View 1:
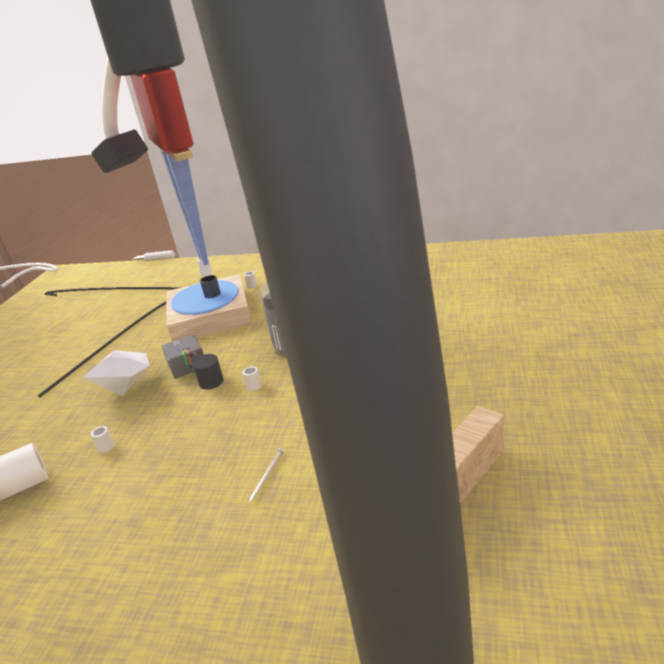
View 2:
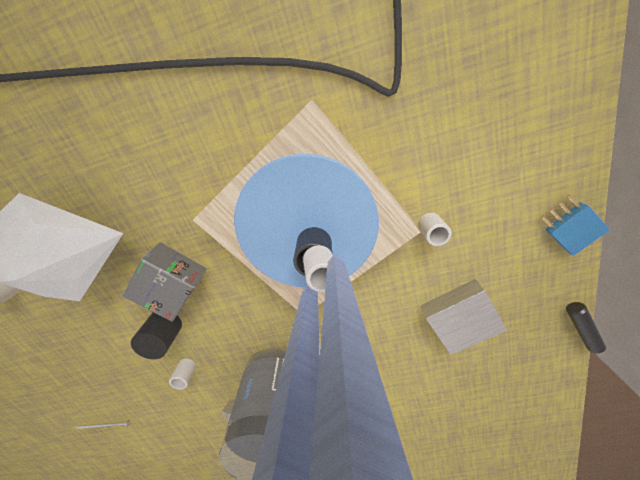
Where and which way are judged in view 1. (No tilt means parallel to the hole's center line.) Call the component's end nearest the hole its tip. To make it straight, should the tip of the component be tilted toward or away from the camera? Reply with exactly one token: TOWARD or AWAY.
AWAY
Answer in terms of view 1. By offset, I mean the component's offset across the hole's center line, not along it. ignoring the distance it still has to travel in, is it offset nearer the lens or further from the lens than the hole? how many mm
further from the lens, 4.1 mm
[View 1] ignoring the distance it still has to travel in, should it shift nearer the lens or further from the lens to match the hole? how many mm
nearer the lens, 4.1 mm
